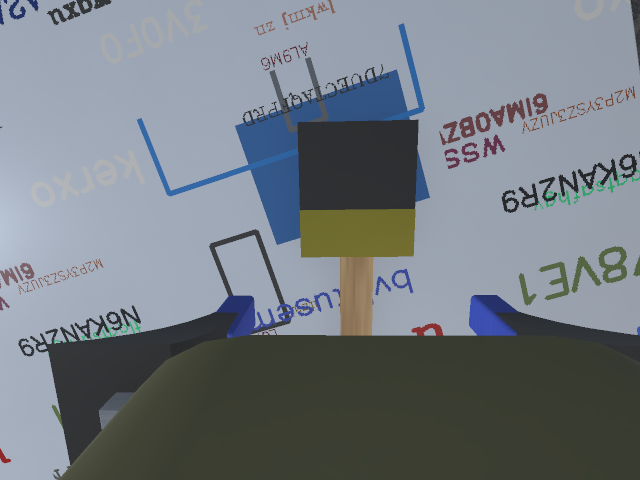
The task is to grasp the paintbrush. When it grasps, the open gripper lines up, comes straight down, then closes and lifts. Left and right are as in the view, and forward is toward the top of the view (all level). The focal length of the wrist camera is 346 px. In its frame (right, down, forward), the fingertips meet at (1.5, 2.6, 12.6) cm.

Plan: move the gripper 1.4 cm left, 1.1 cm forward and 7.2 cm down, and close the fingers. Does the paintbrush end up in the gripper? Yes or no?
No
